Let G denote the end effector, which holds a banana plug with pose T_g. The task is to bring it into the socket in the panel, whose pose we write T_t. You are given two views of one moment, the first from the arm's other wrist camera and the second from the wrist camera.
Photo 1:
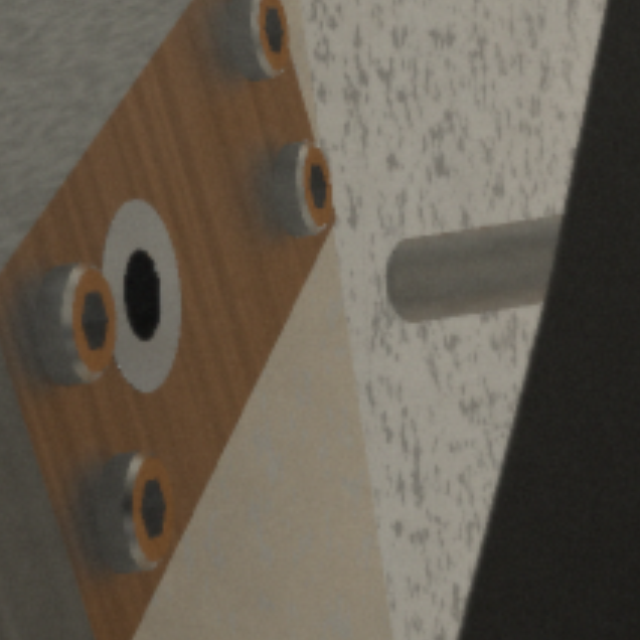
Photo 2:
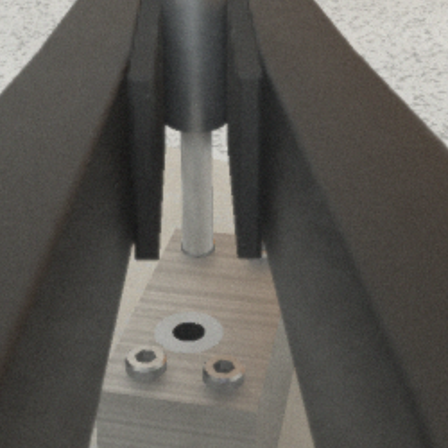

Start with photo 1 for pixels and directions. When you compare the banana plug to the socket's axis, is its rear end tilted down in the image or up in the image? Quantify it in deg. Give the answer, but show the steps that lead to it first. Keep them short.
Leading end at x=395, y=283
10 mm back along its center line: x=594, y=252
If it were straight, that would be at x=594, y=252
The difference has a component of 0.0 px down in the image
At about 21.38 px/mm, that's 0.0 / 21.38 = 0.0 mm
Its rear end leans asin(0.0 / 10) = 0° that way
Answer: 0°
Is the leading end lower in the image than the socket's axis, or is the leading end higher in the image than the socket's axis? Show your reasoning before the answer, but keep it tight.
Leading end at x=395, y=283, socket at x=141, y=294
Gap along the axis ≈ 12.5 mm
Pushed straight in, it lands at x=149, y=320
Its miss has a component of 26.9 px down in the image
Scale that way ≈ 21.06 px/mm
Offset = 26.9 / 21.06 = 1.3 mm
Answer: lower
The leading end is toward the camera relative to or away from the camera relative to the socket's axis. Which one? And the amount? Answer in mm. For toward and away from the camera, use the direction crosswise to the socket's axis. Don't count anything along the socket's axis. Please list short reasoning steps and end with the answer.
Photo 1: leading end at x=395, y=283, socket at x=141, y=294
Photo 2: leading end at x=198, y=249, socket at x=188, y=332
Let g be the gap along the axis, d the offset away from photo 1's camera, and s the offset downward in photo 1
s ≈ 1.3 mm
In photo 1 it looks 11.8 mm out along the axis: 0.92 g + 0.4 d = 11.8
In photo 2 it looks 1.4 mm across the axis (right is positive): 0.68 d + 0.73 s = 1.4
Solving: g = 12.5 mm, d = 0.7 mm
Answer: away, 0.7 mm
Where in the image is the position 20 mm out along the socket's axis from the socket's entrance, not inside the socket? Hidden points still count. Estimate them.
x=536, y=233
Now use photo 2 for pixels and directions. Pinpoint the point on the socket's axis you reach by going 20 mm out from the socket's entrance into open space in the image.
x=186, y=196
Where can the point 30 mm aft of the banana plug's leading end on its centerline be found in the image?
x=194, y=28
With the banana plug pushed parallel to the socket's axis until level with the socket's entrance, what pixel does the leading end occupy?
x=199, y=333
